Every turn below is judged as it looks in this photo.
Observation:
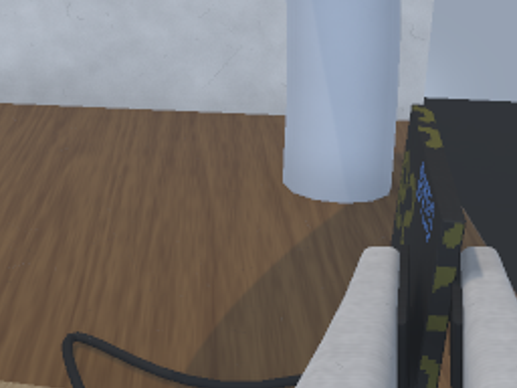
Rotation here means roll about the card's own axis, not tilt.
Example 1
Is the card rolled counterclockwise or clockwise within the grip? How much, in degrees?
clockwise, 8°

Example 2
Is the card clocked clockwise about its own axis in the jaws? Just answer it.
yes
